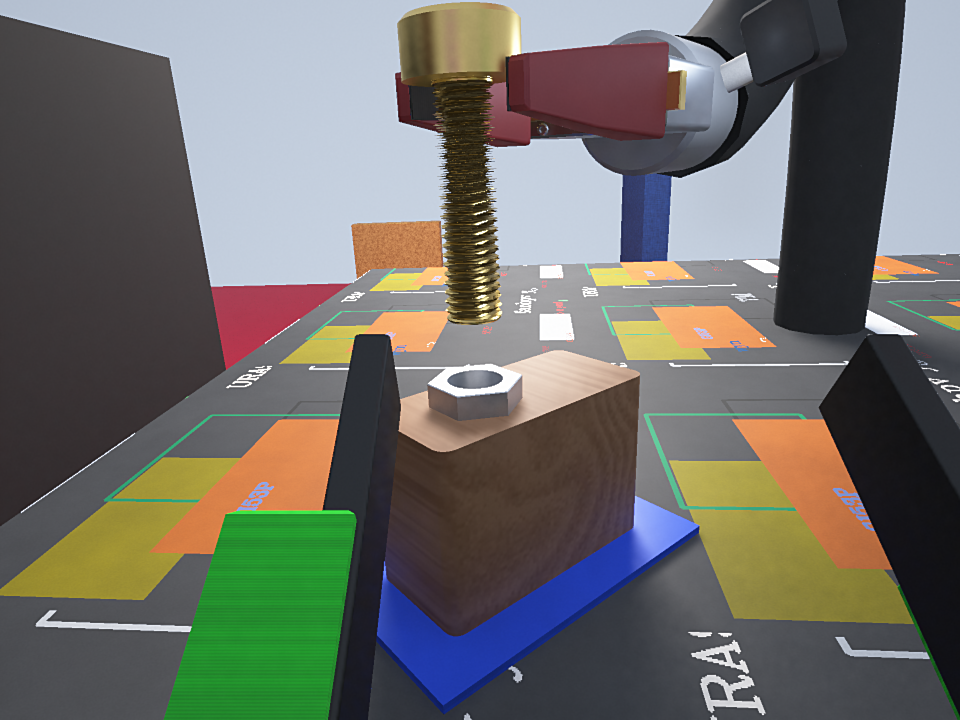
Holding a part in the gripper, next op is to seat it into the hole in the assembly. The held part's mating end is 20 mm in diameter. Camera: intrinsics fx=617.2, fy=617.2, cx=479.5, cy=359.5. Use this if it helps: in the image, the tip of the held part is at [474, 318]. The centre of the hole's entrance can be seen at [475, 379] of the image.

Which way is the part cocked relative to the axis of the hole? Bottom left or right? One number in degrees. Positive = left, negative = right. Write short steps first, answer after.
Bottom at [474, 318]
50 mm back along its center line: [466, 170]
If it were straight, that would be at [467, 170]
The difference has a component of 0.7 px left
At about 3.04 px/mm, that's 0.7 / 3.04 = 0.2 mm
Its back end leans asin(0.2 / 50) = 0° that way
Final answer: 0

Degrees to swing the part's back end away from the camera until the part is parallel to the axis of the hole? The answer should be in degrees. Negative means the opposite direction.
0
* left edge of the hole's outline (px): [446, 380]
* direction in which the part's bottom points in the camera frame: [0.05, 0.95, 0.31]
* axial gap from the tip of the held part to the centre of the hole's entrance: 22.5 mm
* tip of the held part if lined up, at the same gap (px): [472, 319]
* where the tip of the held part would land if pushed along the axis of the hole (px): [477, 377]
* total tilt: 0°
